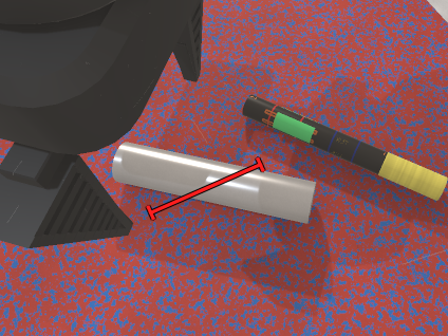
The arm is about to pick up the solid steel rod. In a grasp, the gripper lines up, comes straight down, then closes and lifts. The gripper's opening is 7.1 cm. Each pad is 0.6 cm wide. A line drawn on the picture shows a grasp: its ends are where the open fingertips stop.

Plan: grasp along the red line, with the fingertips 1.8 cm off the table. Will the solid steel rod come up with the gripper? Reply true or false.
false
